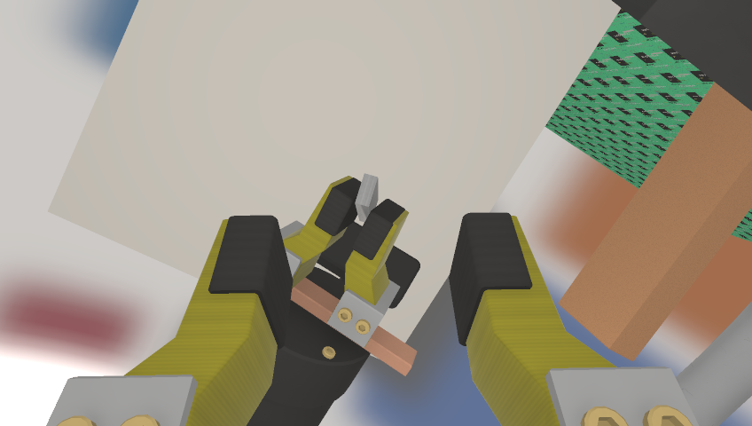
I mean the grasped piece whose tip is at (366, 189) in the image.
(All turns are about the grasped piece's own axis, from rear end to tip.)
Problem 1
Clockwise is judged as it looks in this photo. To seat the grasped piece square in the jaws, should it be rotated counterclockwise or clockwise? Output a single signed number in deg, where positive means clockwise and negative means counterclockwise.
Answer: 16
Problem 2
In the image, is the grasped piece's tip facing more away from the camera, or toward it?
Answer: Toward
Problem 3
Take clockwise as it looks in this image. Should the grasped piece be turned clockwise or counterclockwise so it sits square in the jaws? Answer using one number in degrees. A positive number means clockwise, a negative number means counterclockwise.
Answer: 16
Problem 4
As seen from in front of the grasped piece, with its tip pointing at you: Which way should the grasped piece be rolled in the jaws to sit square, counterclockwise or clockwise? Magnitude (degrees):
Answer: Clockwise, 16 deg
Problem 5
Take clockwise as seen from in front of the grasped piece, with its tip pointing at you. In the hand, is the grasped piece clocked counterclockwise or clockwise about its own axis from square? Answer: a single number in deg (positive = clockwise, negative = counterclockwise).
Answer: -16
